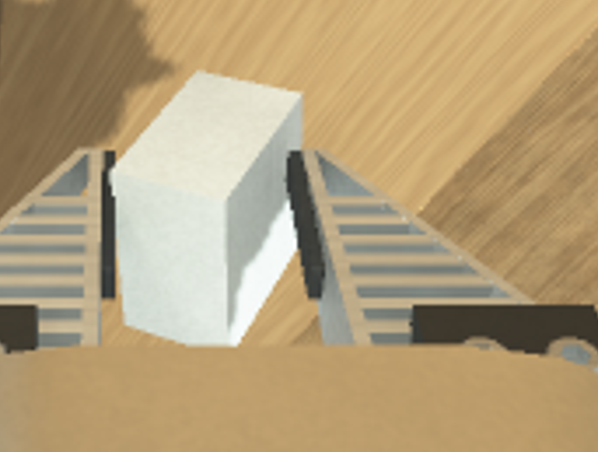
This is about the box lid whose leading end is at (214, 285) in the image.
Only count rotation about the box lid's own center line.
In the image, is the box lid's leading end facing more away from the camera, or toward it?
away
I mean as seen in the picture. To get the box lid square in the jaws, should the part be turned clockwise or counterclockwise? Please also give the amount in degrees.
28° counterclockwise
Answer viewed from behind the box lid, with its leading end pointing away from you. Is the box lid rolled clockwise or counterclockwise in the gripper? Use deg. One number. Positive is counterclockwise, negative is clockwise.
-28
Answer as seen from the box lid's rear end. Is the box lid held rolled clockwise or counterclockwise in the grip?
clockwise
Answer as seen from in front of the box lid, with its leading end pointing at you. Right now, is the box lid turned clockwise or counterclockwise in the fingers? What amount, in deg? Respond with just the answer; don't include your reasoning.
28° counterclockwise
